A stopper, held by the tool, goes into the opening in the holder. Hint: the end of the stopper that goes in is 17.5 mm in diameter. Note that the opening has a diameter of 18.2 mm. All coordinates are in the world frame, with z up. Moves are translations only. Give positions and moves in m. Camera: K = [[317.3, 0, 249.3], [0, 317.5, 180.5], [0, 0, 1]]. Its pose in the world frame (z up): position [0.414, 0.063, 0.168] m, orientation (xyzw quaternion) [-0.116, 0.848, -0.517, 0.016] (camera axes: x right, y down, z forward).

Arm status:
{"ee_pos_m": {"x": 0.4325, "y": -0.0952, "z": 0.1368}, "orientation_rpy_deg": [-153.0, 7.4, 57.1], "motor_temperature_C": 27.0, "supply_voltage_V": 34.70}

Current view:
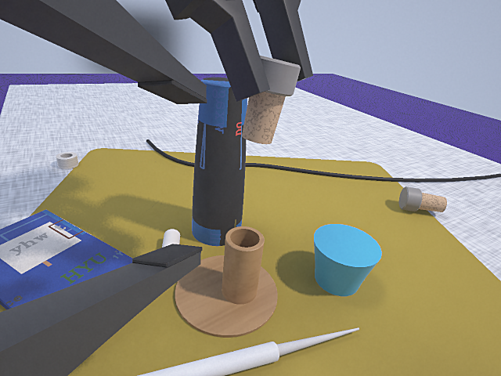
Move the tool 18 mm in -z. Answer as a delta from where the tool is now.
{"x": 0.0000, "y": 0.0000, "z": -0.0180}
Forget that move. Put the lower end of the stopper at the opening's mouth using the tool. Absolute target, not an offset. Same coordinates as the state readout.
{"x": 0.4329, "y": -0.0936, "z": 0.0732}
